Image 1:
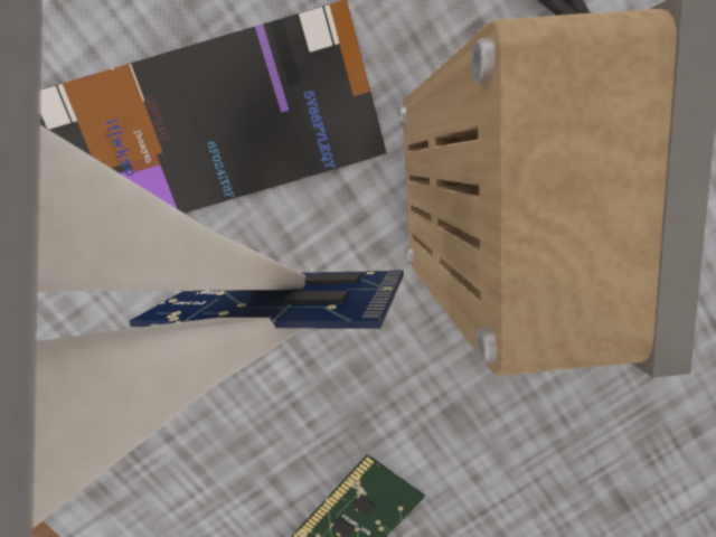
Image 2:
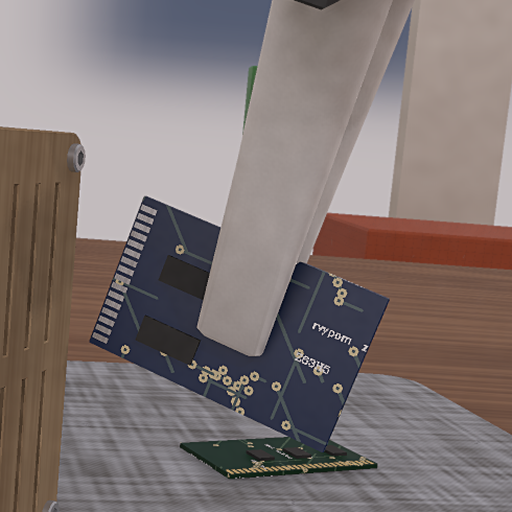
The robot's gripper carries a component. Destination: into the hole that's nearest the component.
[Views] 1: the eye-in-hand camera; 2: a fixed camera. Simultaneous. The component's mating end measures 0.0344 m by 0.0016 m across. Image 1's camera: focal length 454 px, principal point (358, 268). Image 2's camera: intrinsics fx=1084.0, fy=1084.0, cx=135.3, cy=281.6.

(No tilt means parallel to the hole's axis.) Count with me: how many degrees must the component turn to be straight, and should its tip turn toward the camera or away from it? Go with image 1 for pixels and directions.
16 degrees, away from the camera.

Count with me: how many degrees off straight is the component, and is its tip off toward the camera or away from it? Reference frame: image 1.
16 degrees, toward the camera.

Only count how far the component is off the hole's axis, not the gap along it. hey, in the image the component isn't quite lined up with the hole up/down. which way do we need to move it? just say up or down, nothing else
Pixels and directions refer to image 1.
up

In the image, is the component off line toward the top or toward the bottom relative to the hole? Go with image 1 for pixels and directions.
Toward the bottom

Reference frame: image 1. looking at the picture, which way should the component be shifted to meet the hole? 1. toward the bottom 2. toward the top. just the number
2

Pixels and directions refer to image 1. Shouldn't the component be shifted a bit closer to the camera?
Yes

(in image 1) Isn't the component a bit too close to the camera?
No

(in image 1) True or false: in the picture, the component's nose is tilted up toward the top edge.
False

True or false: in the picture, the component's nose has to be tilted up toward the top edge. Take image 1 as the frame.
True

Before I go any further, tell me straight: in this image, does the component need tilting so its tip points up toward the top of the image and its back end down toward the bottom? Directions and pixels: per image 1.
Yes
